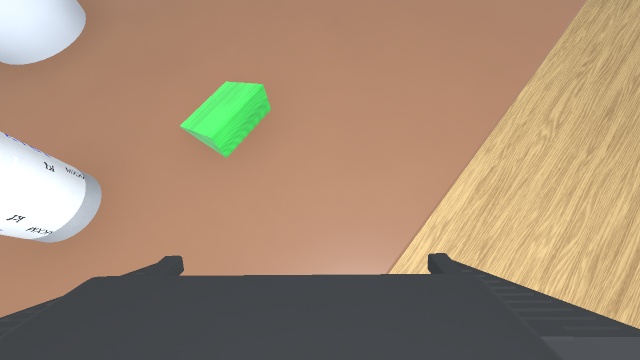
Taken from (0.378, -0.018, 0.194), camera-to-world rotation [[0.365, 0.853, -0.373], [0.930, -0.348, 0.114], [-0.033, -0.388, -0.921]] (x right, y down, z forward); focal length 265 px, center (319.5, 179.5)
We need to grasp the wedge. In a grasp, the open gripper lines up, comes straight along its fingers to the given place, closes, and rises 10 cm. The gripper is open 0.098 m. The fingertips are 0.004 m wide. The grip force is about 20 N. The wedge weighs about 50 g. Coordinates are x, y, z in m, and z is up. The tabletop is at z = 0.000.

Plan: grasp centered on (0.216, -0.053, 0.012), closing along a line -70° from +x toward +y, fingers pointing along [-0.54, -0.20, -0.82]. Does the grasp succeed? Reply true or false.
true
